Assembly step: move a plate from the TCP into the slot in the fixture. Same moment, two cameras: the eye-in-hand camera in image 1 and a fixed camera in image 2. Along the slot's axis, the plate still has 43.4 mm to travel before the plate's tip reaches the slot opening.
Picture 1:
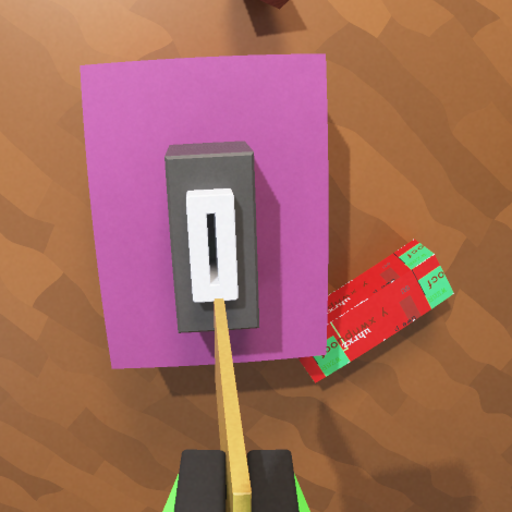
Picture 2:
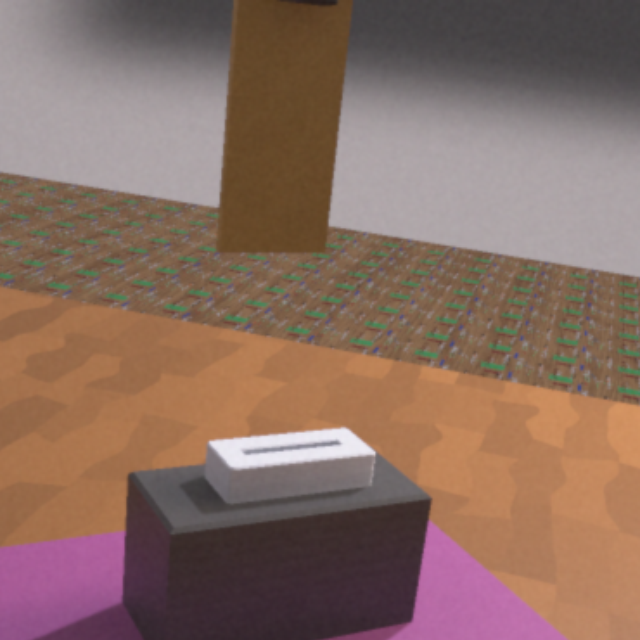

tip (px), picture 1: (219, 341)
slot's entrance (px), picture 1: (212, 250)
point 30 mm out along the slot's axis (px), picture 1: (216, 285)
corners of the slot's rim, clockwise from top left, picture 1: (206, 214), (215, 213), (219, 284), (210, 285)
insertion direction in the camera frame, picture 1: [-0.07, -0.22, 0.97]
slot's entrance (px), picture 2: (292, 446)
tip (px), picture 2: (271, 251)
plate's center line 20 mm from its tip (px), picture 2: (280, 150)
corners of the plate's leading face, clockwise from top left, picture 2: (215, 250), (320, 250), (325, 253), (219, 253)
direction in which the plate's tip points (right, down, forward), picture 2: [-0.11, 0.93, 0.36]
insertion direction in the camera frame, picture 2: [-0.11, 0.93, 0.36]
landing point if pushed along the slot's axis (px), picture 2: (253, 449)
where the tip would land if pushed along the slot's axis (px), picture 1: (213, 277)
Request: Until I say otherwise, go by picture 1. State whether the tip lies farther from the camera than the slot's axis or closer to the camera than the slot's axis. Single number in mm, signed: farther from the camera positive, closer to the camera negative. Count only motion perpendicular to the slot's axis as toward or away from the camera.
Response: +9
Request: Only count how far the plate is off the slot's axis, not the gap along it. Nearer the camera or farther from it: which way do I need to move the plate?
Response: Nearer the camera.
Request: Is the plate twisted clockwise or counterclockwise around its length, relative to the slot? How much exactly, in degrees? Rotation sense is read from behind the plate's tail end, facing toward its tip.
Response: 2° clockwise
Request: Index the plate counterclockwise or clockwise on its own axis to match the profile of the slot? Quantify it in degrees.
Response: 2° counterclockwise
